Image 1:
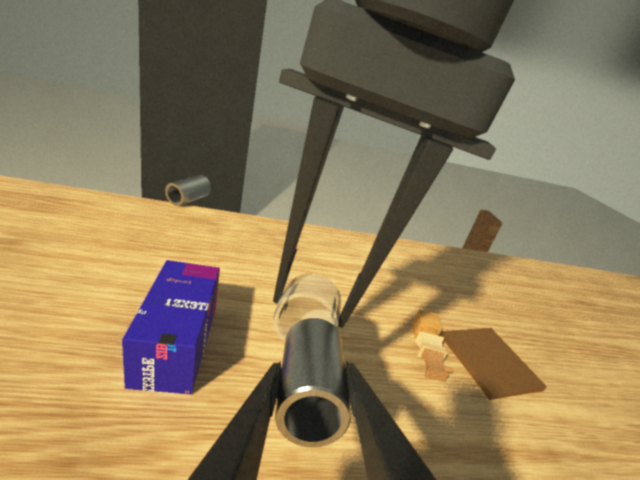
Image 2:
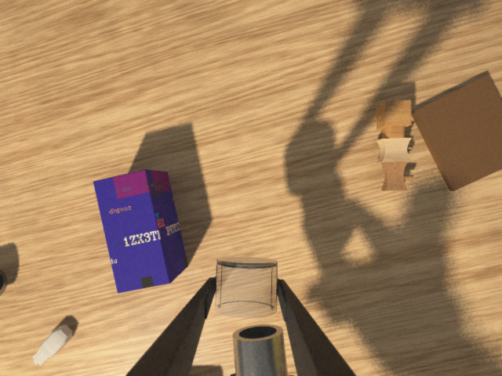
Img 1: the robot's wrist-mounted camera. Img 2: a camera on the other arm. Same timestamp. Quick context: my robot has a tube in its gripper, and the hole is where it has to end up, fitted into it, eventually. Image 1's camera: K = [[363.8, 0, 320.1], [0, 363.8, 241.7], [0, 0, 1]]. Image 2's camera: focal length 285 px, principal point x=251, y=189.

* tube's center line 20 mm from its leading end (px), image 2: x=261, y=366
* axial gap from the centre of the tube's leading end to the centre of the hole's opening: 14 mm
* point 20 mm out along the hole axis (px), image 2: x=244, y=342
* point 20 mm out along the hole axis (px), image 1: x=299, y=341
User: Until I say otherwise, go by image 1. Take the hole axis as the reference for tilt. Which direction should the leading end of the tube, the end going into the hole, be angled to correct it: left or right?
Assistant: right
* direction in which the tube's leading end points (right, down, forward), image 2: [-0.10, -0.98, 0.18]
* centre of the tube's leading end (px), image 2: x=257, y=332
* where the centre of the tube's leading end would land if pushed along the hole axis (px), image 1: x=316, y=329
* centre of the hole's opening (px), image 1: x=305, y=322
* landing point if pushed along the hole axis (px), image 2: x=258, y=308
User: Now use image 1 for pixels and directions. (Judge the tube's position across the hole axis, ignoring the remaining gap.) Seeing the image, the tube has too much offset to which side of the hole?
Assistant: The right
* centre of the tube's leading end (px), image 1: x=313, y=343
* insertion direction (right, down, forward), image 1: [0.12, -0.31, 0.94]
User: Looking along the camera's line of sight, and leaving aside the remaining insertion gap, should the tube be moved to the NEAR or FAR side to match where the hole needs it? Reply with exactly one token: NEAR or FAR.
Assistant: NEAR
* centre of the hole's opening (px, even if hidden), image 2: x=245, y=308
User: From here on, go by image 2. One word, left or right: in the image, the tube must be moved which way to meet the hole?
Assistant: left
